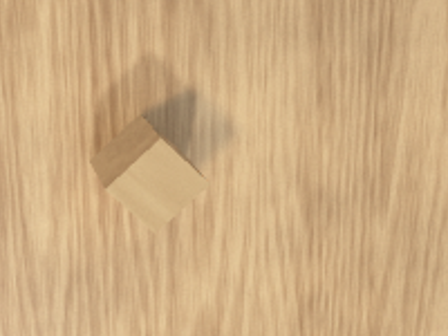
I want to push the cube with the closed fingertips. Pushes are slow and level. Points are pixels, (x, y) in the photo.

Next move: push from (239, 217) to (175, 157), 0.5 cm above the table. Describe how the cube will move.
It slides, and turns counterclockwise by about 30° (seen from above).
